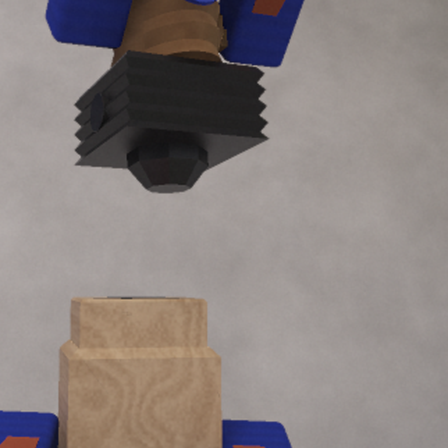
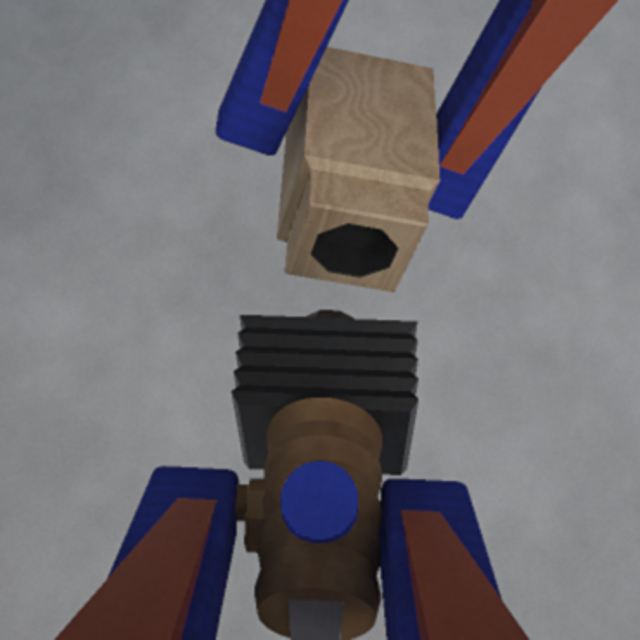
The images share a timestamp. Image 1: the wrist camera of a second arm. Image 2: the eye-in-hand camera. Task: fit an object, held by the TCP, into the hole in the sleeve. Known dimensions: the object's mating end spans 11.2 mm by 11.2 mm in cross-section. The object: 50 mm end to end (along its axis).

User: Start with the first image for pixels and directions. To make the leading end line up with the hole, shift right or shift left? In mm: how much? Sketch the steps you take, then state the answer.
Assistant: Leading end at [168, 188], hole at [135, 297]
Gap along the axis ≈ 15.9 mm
Pushed straight in, it lands at [168, 298]
Its miss has a component of 33.8 px right
Scale that way ≈ 6.81 px/mm
Offset = 33.8 / 6.81 = 5.0 mm
=> 5.0 mm left

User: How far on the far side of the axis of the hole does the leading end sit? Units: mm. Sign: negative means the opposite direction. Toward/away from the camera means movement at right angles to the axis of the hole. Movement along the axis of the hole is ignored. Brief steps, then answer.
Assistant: The first image: leading end at [168, 188], hole at [135, 297]
The second image: leading end at [330, 321], hole at [354, 251]
Let g be the gap along the axis, d the offset away from the first image's camera, and s the offset to the right in the first image
s ≈ 5.0 mm
In the first image it looks 15.8 mm out along the axis: 1.0 g + 0.02 d = 15.8
In the second image it looks 9.4 mm out along the axis: 0.8 g + 0.56 d - 0.24 s = 9.4
Solving: g = 15.9 mm, d = -3.8 mm
=> -3.8

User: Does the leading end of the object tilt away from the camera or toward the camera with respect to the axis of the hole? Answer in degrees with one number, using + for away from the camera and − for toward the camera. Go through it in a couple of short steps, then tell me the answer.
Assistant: If it were straight, the object would be seen about 97° from end-on
It's seen about 102° from end-on
Its back end leans 102 - 97 = 5° away from the camera, so its leading end points toward the camera
=> -5

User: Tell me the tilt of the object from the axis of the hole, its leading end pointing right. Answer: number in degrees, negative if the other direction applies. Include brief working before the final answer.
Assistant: Leading end at [168, 188]
20 mm back along its center line: [164, 62]
If it were straight, that would be at [168, 58]
The difference has a component of 4.3 px left
At about 6.51 px/mm, that's 4.3 / 6.51 = 0.7 mm
Its back end leans asin(0.7 / 20) = 2° that way, so its leading end points right
=> 2
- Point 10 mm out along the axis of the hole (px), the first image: [135, 230]
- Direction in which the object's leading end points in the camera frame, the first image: [0.03, 0.96, -0.27]
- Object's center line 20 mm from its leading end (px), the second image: [323, 468]
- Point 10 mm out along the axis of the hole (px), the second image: [353, 307]
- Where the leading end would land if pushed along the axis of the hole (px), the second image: [333, 228]

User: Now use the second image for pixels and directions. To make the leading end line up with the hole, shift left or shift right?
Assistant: Right

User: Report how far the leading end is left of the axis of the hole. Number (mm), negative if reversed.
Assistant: 3.1
